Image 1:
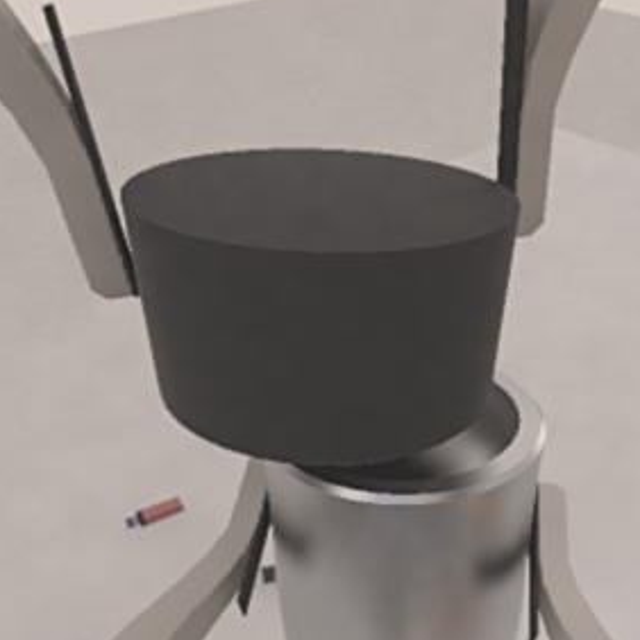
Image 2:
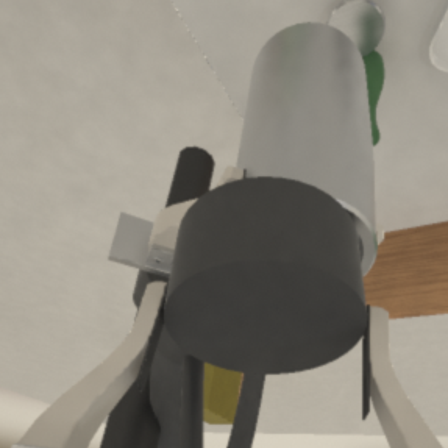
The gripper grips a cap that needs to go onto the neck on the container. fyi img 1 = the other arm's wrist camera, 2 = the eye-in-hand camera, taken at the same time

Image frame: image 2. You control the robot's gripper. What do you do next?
Swing the cap's rear end 3° left, pivoting on its leading end. Move the cap 11.5 mm right and 7.3 mm away from the camera. Then guide it straight on.

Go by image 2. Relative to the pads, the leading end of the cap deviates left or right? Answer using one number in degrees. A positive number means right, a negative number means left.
-6
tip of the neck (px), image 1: x=402, y=411
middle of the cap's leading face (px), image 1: x=328, y=374
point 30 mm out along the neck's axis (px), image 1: x=404, y=236
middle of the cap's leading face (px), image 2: x=267, y=250
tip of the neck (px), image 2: x=301, y=255
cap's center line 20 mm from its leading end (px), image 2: x=266, y=299
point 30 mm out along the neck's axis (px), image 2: x=298, y=327
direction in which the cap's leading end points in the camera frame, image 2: [0.02, -0.84, 0.55]
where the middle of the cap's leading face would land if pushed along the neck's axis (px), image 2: x=268, y=237
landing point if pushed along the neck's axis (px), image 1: x=330, y=401

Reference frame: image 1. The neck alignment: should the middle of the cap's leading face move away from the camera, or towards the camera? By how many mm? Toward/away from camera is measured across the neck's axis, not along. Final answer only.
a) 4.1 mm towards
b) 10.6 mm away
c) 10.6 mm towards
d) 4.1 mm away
a

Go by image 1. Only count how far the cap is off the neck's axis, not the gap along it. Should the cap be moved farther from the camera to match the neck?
No
